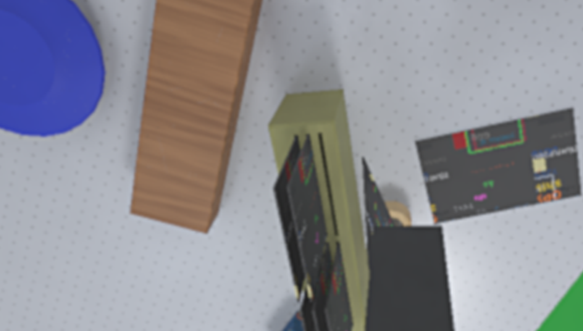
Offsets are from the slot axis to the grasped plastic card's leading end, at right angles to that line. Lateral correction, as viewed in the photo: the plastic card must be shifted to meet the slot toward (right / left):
Left
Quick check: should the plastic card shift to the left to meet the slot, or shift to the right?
It should shift to the left.
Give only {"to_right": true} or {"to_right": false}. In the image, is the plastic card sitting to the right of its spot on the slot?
{"to_right": true}
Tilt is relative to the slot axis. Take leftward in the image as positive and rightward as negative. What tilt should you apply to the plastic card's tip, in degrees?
-13°
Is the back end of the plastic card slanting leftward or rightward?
It slants rightward.
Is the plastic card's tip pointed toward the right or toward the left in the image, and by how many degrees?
Toward the left, 13°
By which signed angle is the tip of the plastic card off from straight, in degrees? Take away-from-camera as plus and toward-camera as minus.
+4°
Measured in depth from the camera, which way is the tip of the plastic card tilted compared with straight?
Away from the camera
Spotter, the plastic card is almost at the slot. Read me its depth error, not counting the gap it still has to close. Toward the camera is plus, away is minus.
+5.1 mm
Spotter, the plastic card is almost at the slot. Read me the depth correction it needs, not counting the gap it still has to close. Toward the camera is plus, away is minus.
-5.1 mm
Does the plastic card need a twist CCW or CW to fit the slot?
It needs a 4° twist CCW.
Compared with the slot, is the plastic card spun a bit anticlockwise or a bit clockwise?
clockwise
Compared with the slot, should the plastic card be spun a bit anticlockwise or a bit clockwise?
anticlockwise
